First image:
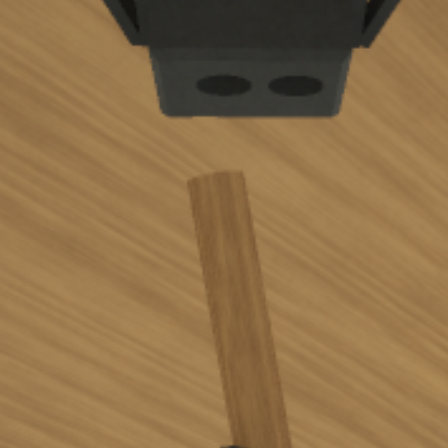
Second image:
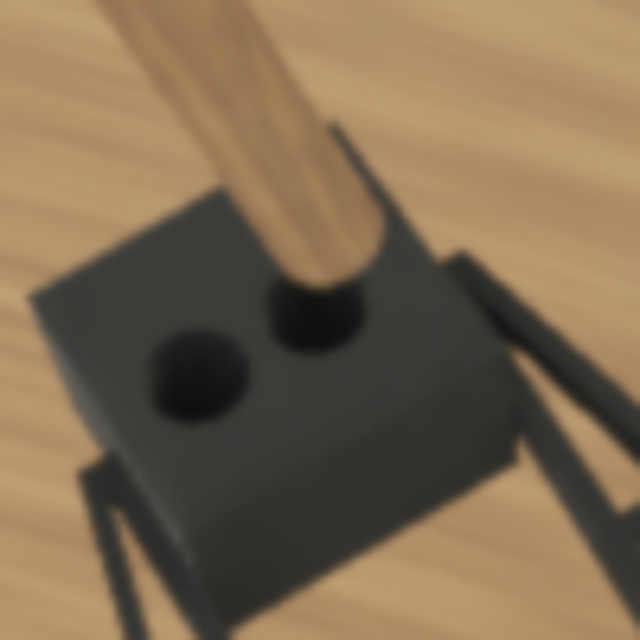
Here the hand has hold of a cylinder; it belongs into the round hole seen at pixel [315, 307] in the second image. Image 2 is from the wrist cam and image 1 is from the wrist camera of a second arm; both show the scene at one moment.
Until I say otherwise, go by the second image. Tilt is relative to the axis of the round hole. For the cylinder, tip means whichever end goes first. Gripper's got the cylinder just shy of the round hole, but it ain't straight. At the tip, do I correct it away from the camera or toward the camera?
Away

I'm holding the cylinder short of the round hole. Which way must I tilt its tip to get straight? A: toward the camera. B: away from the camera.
B

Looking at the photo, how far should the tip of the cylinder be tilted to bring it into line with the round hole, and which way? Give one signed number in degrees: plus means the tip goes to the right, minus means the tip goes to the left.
-12°

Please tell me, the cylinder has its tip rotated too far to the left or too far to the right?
Too far to the right.

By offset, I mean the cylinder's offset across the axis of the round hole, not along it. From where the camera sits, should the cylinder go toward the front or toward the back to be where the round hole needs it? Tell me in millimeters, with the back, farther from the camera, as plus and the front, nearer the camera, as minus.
+4 mm

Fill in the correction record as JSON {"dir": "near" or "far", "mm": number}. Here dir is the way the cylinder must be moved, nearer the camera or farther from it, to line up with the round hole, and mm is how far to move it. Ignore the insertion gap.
{"dir": "far", "mm": 4}

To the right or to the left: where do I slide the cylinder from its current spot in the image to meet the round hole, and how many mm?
To the left, 3 mm
